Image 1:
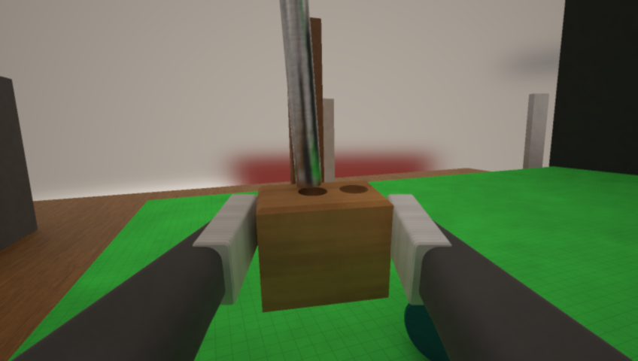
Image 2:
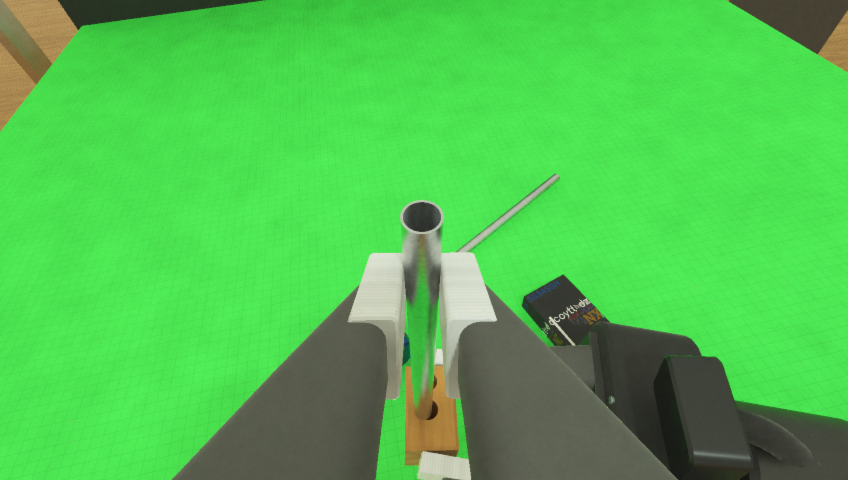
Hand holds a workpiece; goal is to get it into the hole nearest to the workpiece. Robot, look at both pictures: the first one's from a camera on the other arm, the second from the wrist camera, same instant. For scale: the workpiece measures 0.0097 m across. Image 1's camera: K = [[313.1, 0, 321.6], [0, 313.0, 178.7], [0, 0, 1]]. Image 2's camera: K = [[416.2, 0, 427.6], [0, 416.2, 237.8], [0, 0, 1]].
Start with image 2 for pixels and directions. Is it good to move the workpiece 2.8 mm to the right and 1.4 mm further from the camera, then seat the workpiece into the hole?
No. Tilt the workpiece's back end 4 deg further from the camera, pivoting on its tip. Then make that move, and push it straight in.
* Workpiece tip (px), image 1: (309, 184)
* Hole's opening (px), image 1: (312, 191)
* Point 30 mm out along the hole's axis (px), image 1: (311, 108)
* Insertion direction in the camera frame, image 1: [0.01, 0.96, 0.26]
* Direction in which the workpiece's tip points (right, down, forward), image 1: [0.07, 0.97, 0.23]
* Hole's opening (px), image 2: (428, 409)
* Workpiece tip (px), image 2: (423, 410)
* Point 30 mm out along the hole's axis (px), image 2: (431, 390)
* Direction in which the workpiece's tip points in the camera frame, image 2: [-0.01, 0.59, 0.81]
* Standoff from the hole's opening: 1.8 mm
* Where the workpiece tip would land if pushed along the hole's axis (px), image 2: (422, 411)
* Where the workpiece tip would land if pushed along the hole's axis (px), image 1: (309, 189)
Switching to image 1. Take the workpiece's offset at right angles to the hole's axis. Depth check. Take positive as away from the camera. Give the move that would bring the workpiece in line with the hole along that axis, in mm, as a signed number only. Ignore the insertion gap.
-2.8
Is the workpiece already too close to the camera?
No
